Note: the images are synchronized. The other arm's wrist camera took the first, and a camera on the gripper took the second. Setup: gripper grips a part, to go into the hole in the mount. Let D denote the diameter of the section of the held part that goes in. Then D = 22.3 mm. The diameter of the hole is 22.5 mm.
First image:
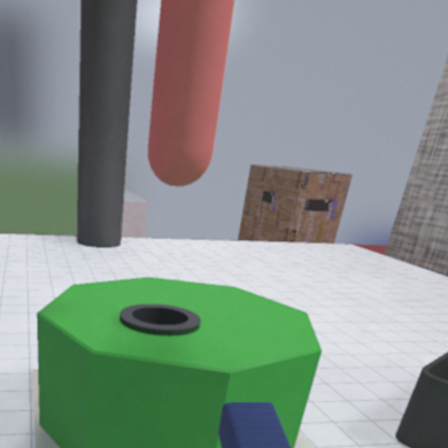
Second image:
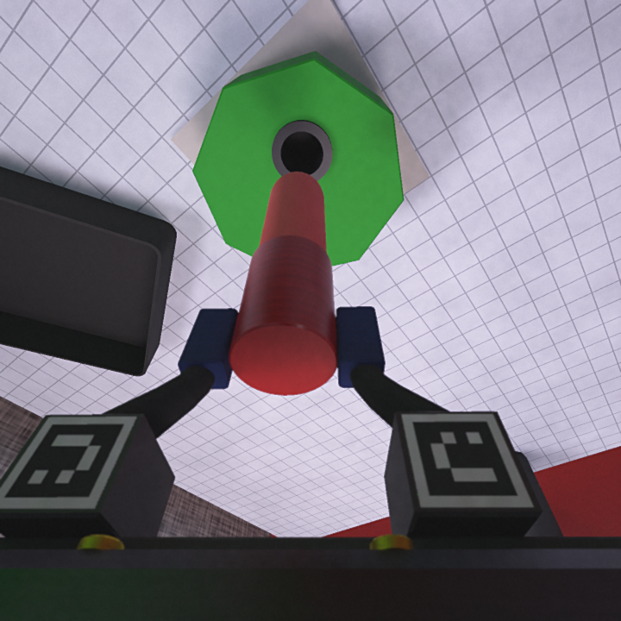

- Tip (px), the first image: (176, 186)
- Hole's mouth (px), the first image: (160, 315)
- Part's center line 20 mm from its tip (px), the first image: (183, 119)
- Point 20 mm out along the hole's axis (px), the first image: (165, 263)
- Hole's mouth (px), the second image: (302, 154)
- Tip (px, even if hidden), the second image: (298, 189)
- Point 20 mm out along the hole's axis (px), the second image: (300, 166)
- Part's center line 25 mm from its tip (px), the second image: (295, 216)
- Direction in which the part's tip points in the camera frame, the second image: [0.00, -0.66, 0.75]
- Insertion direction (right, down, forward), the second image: [0.01, -0.62, 0.78]
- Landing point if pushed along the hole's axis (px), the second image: (302, 158)
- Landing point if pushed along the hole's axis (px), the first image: (162, 314)

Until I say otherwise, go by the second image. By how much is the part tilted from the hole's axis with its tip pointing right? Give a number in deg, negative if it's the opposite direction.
-1.1

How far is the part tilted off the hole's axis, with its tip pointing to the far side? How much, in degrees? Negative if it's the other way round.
-2.8

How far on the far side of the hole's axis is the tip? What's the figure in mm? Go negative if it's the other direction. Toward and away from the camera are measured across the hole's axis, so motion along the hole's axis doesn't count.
2.0

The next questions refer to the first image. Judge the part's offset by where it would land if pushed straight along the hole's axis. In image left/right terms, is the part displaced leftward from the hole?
No

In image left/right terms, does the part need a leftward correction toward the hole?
Yes
